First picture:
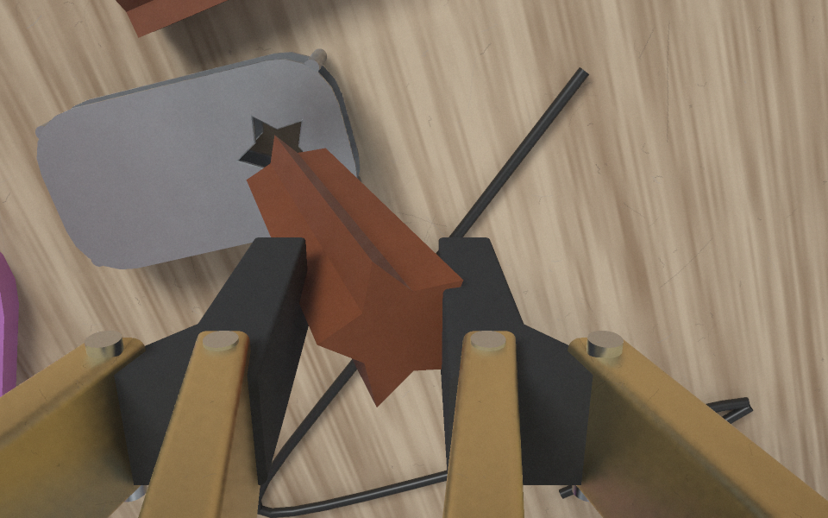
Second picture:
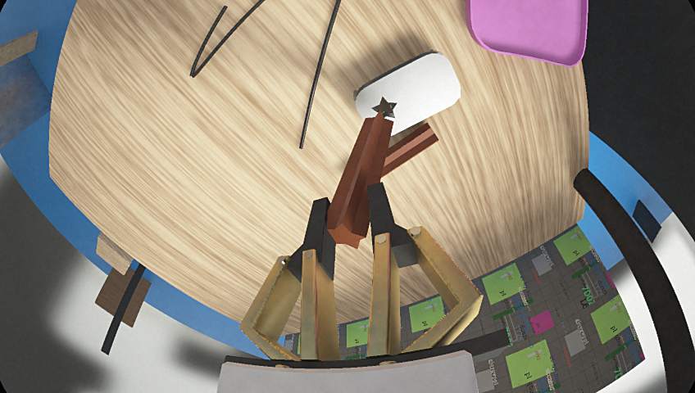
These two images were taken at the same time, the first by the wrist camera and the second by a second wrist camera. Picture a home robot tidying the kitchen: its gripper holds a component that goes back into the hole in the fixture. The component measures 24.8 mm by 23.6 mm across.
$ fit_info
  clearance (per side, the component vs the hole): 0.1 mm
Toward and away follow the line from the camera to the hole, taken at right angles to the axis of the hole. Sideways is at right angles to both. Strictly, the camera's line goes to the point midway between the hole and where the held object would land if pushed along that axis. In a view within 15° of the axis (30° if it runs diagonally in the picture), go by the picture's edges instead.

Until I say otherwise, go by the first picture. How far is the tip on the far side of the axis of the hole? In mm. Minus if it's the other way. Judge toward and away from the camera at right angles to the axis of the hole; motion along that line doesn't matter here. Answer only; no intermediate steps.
-5.1
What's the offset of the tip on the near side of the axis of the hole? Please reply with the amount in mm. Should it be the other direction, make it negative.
5.1
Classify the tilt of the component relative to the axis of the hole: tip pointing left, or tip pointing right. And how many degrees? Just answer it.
left, 12°
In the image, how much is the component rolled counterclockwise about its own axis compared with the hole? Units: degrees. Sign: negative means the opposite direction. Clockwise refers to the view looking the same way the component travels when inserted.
-13
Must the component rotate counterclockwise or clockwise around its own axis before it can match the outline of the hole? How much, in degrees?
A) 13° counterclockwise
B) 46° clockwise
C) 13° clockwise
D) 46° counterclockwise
A
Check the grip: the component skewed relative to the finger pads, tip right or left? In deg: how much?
left, 17°
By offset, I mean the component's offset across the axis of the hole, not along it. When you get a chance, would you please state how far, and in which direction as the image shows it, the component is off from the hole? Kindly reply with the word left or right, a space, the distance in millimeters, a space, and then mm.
right 7.5 mm
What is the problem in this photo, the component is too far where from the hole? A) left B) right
B
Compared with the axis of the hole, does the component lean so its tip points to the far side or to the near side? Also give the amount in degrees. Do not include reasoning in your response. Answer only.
far side, 13°
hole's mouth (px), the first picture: [276, 151]
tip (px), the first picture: [291, 176]
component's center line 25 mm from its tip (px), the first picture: [305, 196]
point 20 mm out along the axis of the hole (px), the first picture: [265, 169]
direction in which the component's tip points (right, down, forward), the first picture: [-0.29, -0.31, 0.91]
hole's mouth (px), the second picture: [385, 109]
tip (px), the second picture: [379, 123]
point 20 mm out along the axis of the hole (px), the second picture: [388, 116]
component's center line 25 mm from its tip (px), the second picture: [374, 139]
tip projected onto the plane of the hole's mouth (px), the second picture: [376, 112]
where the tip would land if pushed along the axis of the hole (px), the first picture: [304, 150]
